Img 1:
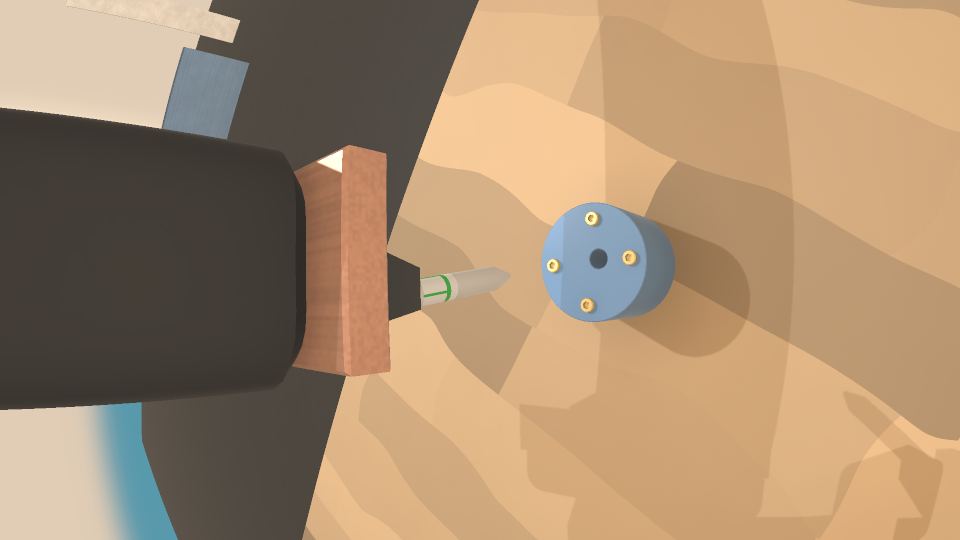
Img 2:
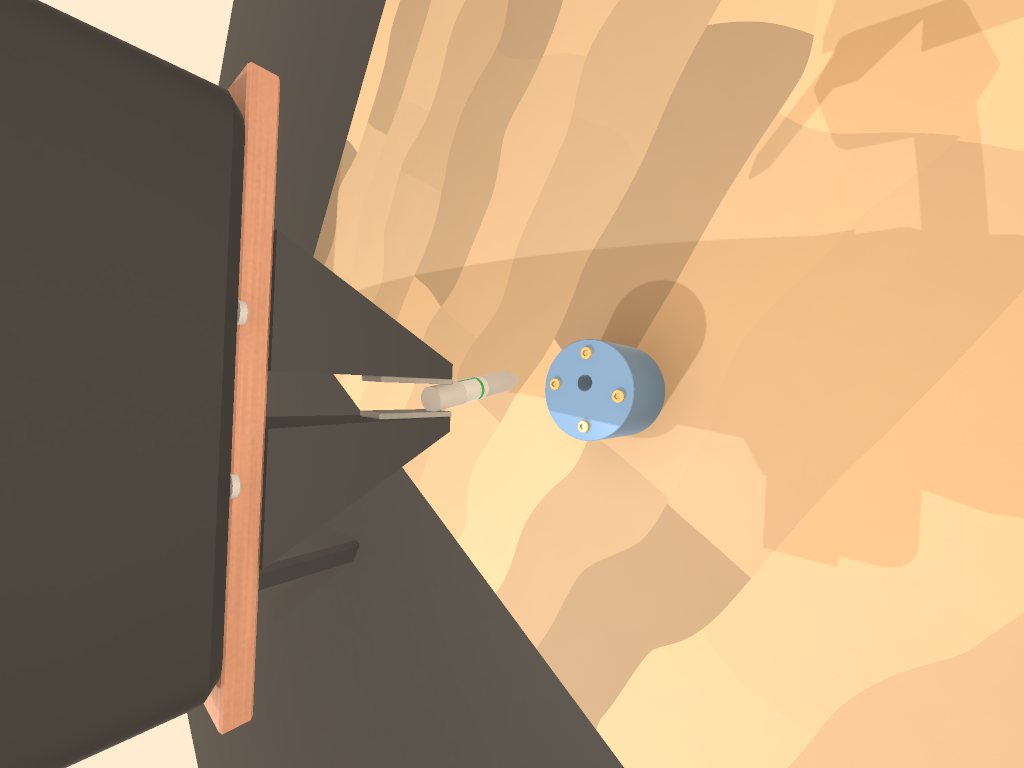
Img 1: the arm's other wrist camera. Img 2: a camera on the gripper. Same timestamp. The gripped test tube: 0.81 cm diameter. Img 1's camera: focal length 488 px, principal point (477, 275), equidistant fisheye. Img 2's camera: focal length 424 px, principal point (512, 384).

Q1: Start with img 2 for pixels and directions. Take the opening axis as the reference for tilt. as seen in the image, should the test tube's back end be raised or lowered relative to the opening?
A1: it should be raised.
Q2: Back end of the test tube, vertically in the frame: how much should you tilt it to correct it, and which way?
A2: 9°, up
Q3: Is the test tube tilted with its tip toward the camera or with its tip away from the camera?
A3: It's tilted 9° with its tip away from the camera.
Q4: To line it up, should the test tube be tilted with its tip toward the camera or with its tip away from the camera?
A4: Tilt it 9° with its tip toward the camera.
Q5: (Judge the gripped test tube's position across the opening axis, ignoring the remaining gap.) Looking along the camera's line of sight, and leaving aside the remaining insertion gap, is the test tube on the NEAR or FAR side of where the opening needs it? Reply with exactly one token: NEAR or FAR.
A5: NEAR
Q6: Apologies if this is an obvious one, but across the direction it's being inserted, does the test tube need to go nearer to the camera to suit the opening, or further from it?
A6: further
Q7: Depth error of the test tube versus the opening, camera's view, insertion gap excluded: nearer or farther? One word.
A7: nearer
